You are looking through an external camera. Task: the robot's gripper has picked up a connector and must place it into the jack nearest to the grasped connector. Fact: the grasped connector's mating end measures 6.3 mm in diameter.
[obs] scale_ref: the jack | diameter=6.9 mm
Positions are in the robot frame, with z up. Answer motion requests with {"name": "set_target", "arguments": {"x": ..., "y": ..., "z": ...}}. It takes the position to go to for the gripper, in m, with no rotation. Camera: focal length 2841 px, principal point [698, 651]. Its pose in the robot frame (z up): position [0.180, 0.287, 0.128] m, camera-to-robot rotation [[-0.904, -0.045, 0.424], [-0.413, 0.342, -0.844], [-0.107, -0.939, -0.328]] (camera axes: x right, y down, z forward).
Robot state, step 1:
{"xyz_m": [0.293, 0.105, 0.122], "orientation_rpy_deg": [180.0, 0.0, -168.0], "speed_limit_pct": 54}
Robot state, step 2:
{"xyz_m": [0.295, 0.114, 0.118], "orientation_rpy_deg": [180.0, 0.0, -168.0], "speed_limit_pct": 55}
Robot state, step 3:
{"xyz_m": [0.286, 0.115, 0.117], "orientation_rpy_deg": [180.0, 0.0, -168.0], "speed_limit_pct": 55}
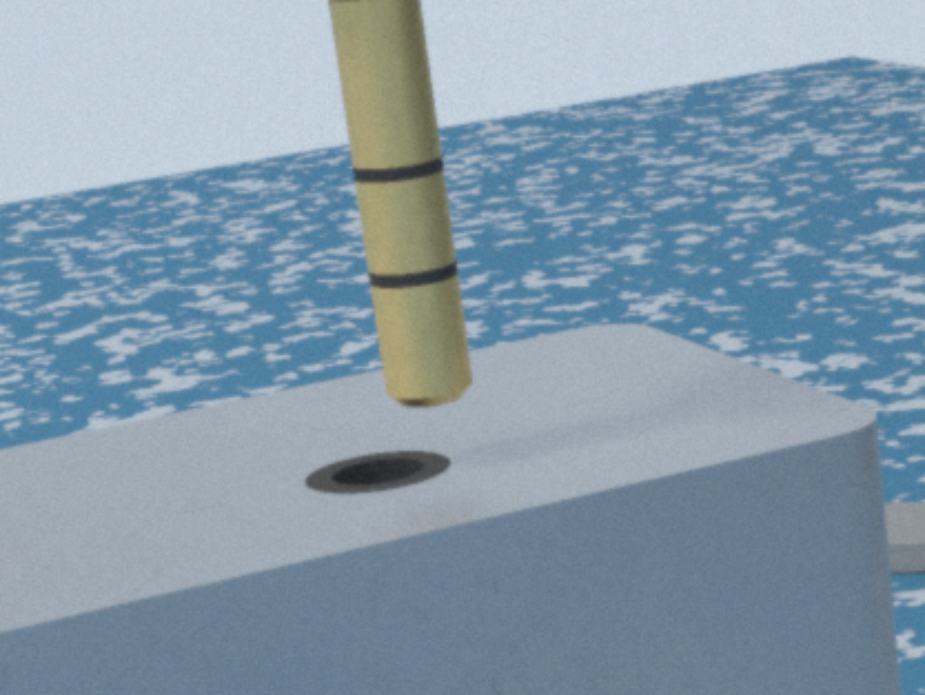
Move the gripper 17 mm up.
{"name": "set_target", "arguments": {"x": 0.286, "y": 0.115, "z": 0.134}}

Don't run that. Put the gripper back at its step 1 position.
{"name": "set_target", "arguments": {"x": 0.293, "y": 0.105, "z": 0.122}}
